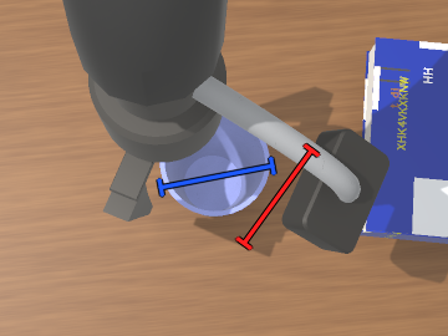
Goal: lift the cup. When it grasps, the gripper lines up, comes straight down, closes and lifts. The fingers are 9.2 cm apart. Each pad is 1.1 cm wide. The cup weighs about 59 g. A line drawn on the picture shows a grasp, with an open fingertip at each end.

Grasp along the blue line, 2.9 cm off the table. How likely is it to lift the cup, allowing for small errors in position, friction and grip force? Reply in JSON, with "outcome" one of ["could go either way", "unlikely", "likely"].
{"outcome": "likely"}
